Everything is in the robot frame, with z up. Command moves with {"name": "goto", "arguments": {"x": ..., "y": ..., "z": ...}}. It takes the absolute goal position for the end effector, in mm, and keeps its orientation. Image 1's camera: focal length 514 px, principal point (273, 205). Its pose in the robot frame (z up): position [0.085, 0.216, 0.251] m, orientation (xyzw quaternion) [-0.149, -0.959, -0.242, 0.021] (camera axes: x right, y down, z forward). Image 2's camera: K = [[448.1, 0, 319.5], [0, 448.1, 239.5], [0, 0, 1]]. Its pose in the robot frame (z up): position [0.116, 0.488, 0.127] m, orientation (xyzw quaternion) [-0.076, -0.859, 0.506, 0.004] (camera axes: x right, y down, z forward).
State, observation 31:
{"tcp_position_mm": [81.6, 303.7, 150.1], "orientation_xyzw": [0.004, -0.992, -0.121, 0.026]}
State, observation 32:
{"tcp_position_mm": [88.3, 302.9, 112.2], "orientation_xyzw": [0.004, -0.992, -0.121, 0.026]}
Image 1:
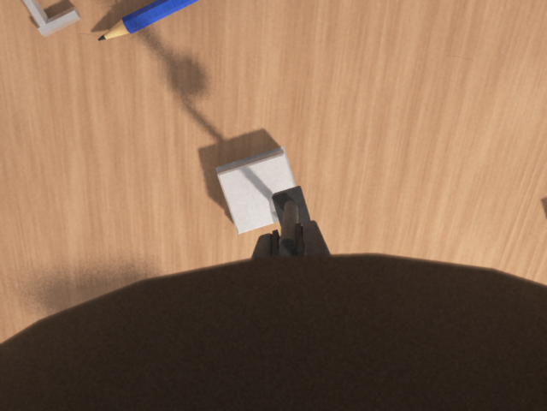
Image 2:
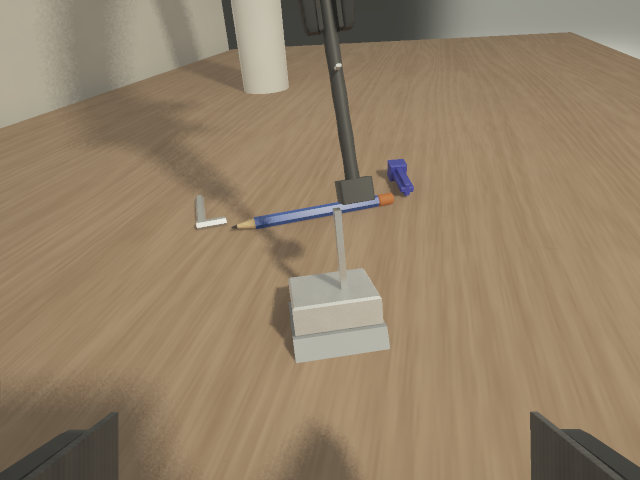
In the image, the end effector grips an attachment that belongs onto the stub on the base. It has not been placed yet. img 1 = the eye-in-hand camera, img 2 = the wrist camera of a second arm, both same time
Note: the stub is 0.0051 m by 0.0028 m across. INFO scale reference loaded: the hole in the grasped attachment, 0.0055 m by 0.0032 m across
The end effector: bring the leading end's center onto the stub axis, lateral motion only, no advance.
{"name": "goto", "arguments": {"x": 96.8, "y": 306.0, "z": 112.9}}
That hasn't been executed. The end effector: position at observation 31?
[81.6, 303.7, 150.1]
